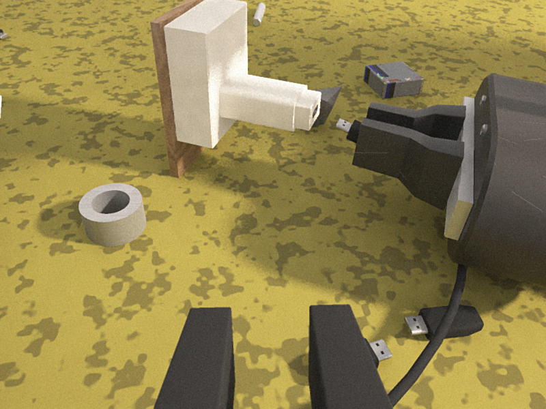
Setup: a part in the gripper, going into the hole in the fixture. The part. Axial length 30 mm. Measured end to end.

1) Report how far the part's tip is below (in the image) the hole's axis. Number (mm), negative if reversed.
3
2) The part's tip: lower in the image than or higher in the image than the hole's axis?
lower
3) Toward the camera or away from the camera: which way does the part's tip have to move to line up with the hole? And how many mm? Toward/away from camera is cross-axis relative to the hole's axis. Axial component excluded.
Hard to tell from this view: somewhere between 9 mm toward and 2 mm away. I'd look again from closer, or from another side.
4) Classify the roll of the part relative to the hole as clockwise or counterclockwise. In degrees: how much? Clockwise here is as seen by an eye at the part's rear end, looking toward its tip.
Hard to tell from this view: probably between 17° clockwise and 11° counterclockwise. A closer look or another angle would help.
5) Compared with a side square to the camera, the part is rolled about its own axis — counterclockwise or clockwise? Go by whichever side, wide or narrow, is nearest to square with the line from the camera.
counterclockwise
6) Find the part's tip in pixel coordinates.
[337, 122]
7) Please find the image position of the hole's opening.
[315, 111]
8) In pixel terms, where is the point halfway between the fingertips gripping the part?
[361, 132]
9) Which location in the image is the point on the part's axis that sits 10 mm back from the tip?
[355, 131]
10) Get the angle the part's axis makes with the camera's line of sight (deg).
89
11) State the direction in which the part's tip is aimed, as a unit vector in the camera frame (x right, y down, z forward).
[-0.90, -0.43, 0.07]
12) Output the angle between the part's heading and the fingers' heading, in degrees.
13
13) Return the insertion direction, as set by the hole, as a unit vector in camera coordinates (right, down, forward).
[-0.94, -0.23, 0.24]
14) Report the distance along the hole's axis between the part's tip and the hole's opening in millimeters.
12 mm
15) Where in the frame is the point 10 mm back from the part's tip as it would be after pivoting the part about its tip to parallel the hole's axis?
[357, 126]
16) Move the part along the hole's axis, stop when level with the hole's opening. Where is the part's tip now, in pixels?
[314, 118]
